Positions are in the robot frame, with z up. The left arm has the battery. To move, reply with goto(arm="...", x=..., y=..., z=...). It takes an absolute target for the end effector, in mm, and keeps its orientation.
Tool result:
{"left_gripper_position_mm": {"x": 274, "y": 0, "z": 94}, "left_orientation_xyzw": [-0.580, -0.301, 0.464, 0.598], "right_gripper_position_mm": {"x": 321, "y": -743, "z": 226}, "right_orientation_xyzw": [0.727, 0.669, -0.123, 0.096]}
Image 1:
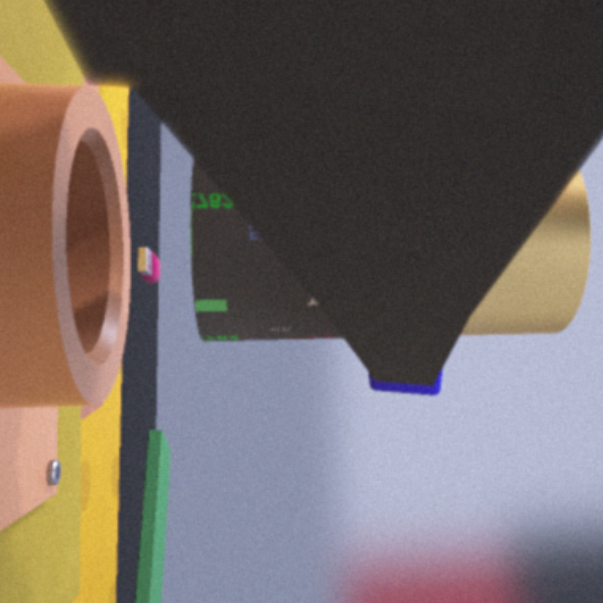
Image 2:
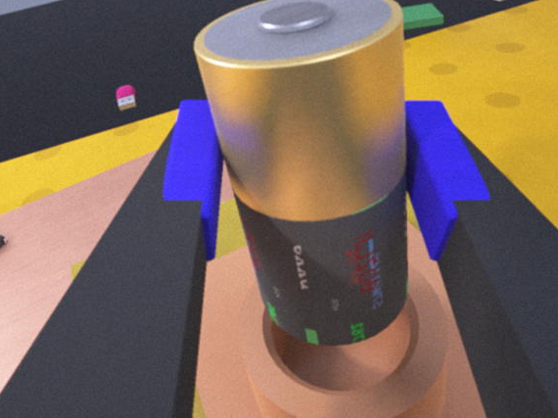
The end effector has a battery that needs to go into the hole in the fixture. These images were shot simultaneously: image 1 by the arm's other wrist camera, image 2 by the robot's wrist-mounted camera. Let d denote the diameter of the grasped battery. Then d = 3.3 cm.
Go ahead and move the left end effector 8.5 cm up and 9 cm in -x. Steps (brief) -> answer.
Now at {"x": 274, "y": 0, "z": 94}
Move by {"x": -90, "y": 0, "z": 85}
x: 274 - 90 = 184
y: 0 + 0 = 0
z: 94 + 85 = 179
Final answer: goto(arm="left", x=184, y=0, z=179)
